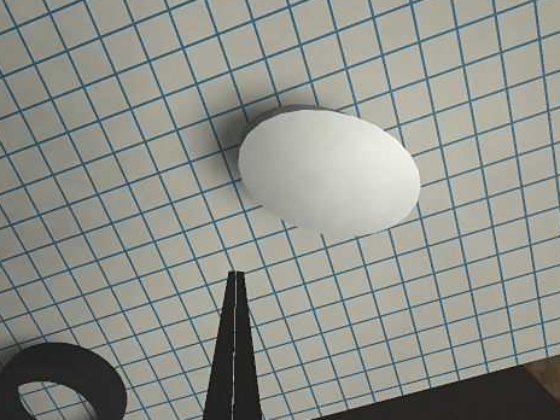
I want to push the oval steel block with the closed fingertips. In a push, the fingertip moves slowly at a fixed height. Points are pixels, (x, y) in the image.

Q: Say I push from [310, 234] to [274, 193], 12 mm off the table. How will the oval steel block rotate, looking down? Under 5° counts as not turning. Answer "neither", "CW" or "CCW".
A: CW
